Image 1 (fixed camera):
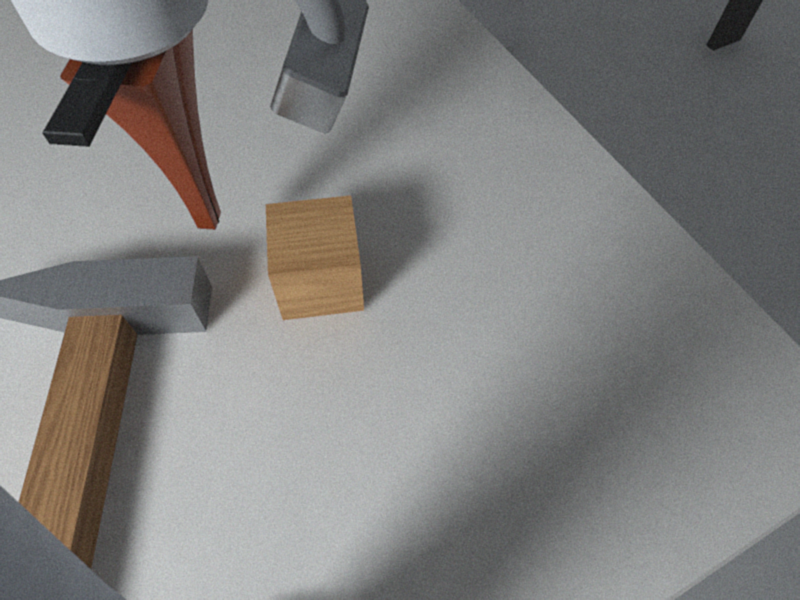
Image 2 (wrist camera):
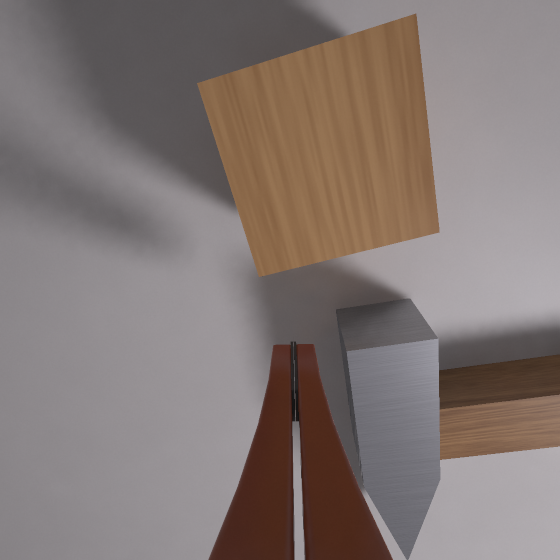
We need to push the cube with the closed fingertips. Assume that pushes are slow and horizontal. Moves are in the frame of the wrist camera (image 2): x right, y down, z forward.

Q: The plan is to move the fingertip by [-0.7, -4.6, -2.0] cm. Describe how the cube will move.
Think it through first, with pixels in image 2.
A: The push goes from [293, 355] to [272, 203].
In image 2, it goes mostly up.
The center of mass is at [318, 154]. Projected to the push's height, it's at [323, 159].
The push's line passes left of the center of mass.
Pushing up, left of the center of mass, turns it clockwise.
Answer: It slides, and turns clockwise by about 25° (seen from above).
